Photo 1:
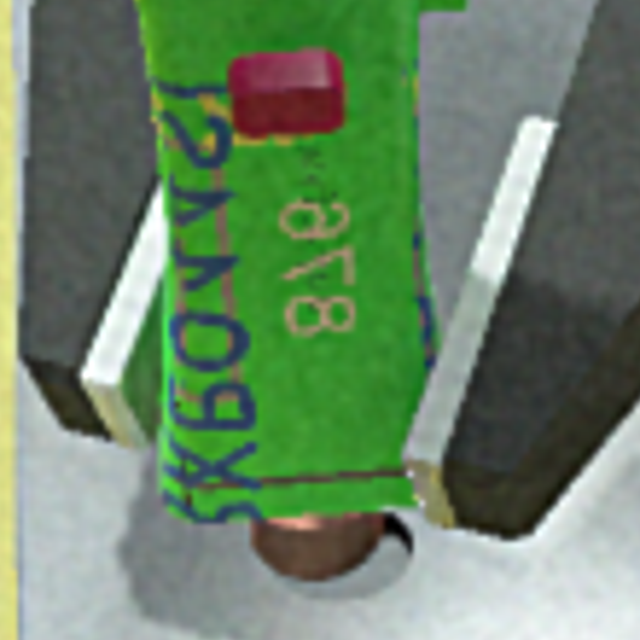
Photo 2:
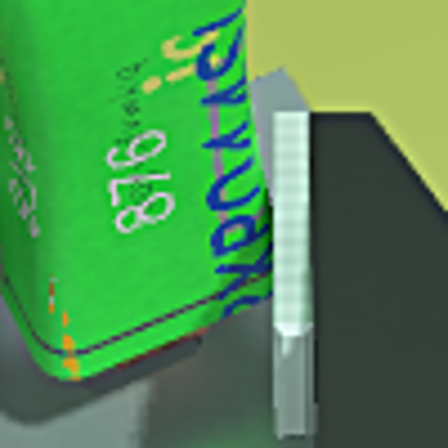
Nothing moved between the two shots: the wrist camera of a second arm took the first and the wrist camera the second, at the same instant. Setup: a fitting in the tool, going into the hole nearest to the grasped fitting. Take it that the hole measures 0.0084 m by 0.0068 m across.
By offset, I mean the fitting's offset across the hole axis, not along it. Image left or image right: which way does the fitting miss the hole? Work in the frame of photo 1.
Image left
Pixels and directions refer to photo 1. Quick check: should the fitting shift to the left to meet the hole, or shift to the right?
It should shift to the right.
